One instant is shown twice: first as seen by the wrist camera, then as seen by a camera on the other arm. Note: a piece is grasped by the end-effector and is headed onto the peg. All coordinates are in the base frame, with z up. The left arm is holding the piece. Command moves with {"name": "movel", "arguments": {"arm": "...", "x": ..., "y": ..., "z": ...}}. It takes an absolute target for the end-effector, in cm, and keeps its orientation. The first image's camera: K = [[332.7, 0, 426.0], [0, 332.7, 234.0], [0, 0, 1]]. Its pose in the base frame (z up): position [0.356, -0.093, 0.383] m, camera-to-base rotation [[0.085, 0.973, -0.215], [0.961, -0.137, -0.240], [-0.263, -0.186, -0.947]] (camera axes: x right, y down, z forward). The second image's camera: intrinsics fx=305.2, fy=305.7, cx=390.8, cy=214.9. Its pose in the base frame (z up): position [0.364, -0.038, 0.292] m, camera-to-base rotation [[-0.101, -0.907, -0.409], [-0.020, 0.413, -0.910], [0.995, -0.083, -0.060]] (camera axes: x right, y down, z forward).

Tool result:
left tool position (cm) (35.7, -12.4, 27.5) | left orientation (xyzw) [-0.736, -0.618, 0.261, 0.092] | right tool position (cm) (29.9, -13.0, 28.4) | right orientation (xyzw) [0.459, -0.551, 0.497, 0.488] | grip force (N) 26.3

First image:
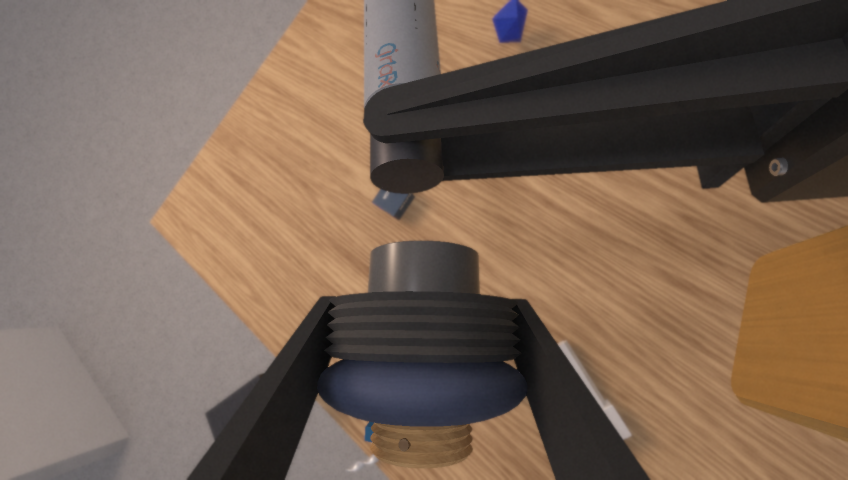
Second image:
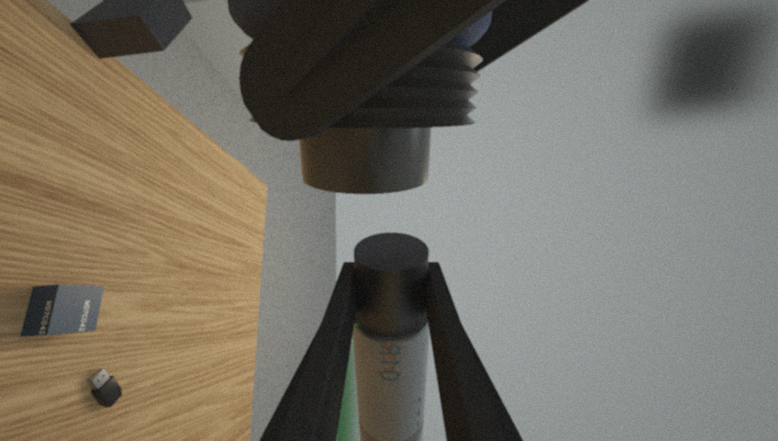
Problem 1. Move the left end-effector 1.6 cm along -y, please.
{"name": "movel", "arguments": {"arm": "left", "x": 35.7, "y": -14.0, "z": 27.5}}
